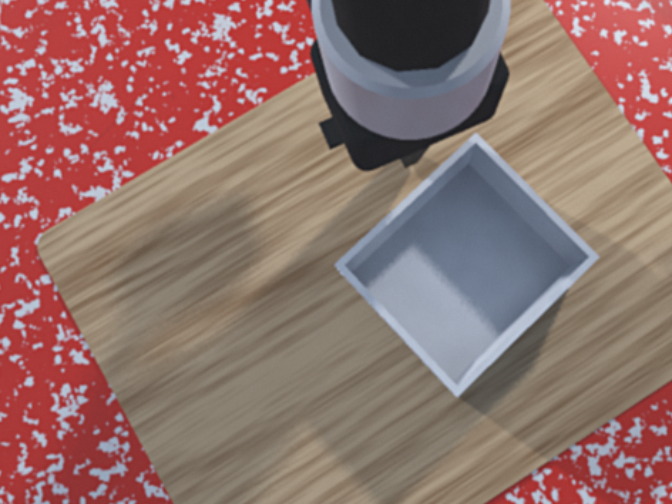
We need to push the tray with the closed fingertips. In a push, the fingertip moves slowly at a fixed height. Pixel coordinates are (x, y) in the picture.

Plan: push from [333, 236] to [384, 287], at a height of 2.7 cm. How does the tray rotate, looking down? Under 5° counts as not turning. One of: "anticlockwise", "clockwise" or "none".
anticlockwise
